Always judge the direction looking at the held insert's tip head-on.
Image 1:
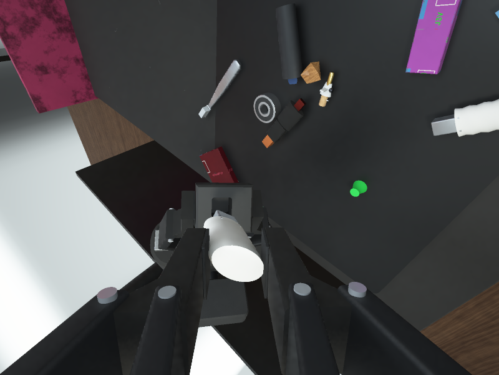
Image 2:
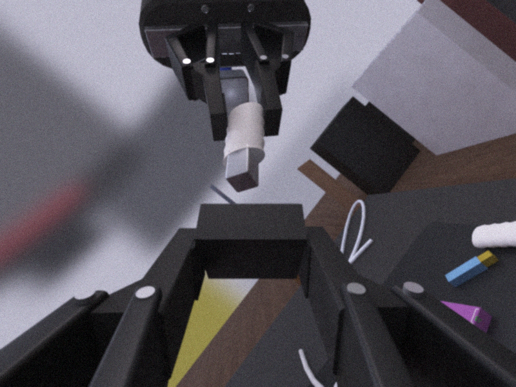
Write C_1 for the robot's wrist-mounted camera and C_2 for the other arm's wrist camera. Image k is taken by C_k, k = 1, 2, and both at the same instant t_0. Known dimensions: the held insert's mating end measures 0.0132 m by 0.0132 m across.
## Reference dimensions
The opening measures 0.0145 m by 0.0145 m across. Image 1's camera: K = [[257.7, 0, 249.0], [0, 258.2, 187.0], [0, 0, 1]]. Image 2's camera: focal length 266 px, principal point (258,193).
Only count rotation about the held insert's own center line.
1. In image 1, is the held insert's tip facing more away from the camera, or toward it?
away
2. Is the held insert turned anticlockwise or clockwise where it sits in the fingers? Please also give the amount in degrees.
27° anticlockwise
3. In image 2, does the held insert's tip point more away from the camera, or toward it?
toward
